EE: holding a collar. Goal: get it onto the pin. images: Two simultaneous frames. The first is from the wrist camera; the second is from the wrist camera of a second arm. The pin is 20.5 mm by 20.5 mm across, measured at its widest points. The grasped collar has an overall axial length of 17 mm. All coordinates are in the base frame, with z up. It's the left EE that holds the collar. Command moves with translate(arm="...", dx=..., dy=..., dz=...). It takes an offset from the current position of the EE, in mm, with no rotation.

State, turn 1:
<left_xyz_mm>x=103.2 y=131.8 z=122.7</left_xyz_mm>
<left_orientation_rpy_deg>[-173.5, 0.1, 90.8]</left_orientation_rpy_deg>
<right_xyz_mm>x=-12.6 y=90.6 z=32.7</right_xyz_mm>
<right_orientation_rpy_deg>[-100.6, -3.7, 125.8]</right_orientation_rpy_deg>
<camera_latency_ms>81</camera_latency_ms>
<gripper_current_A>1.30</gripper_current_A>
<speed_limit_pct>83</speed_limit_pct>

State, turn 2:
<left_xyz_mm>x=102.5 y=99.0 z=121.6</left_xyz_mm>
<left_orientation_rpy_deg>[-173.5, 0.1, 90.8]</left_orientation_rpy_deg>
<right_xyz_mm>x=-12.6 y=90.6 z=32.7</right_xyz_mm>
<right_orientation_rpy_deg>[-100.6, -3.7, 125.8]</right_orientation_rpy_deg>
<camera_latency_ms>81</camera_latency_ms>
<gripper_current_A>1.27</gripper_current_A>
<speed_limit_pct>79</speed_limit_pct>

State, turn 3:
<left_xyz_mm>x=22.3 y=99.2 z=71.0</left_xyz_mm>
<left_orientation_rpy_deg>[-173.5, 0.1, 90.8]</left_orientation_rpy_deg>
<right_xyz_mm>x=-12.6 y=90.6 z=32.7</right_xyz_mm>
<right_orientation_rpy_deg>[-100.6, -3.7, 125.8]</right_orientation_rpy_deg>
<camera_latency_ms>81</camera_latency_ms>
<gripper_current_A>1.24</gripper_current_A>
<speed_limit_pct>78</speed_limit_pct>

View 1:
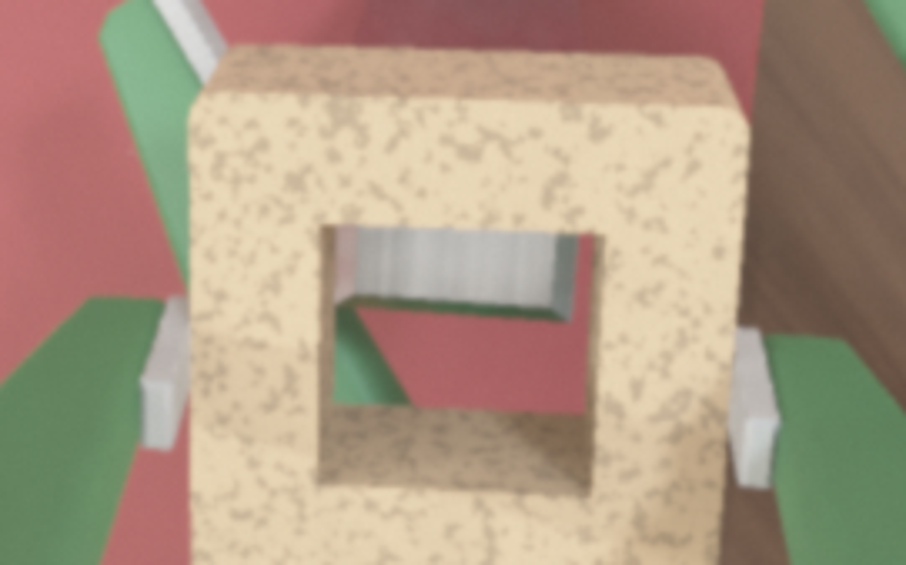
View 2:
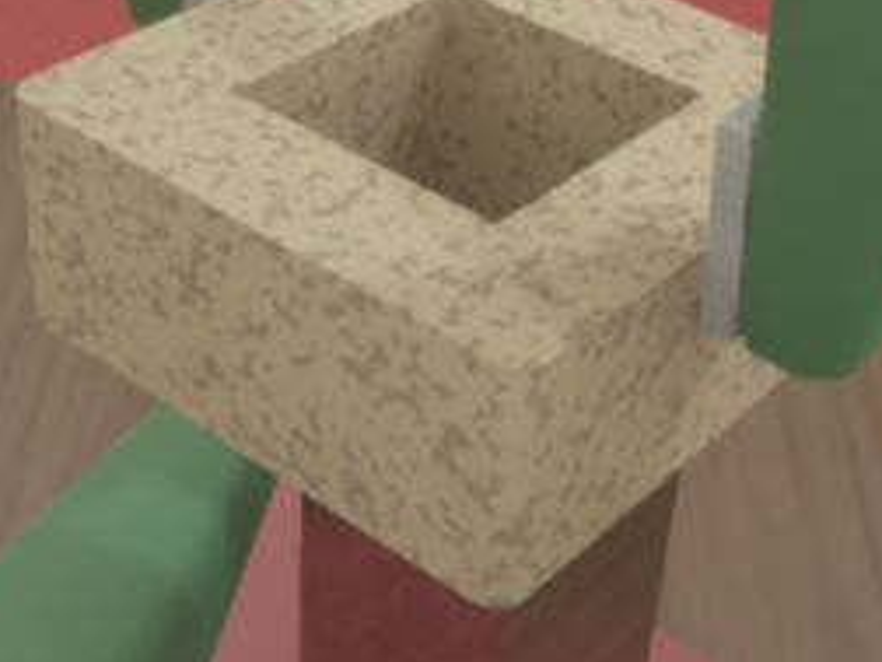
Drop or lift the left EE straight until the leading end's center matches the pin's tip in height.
translate(arm="left", dx=0.0, dy=0.0, dz=-2.1)
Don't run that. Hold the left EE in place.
translate(arm="left", dx=0.0, dy=0.0, dz=0.0)
